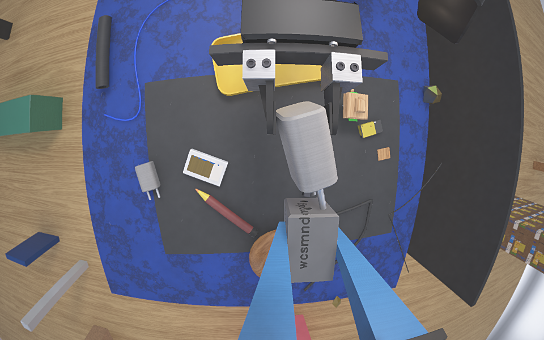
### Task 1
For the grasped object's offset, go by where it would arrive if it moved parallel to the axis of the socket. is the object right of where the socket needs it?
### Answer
yes
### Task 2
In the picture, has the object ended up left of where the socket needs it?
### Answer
No
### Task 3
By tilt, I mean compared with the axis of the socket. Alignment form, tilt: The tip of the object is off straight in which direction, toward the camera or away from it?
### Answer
The tip is off straight by 22° away from the camera.
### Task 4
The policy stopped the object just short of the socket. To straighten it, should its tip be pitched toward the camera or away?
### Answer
Its tip should be pitched toward the camera.
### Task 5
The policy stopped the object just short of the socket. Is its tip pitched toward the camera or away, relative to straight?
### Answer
Its tip is pitched away from the camera.
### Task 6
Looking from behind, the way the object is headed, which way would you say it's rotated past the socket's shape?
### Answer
Counterclockwise.
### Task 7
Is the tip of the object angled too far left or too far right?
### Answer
Too far right
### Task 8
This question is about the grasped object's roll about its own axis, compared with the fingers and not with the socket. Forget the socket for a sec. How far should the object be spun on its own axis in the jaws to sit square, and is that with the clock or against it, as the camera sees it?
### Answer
11 degrees with the clock
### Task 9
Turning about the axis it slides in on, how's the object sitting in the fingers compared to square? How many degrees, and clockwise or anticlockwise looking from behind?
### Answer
11 degrees anticlockwise
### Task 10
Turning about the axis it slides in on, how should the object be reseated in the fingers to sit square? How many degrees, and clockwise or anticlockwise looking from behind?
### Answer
11 degrees clockwise
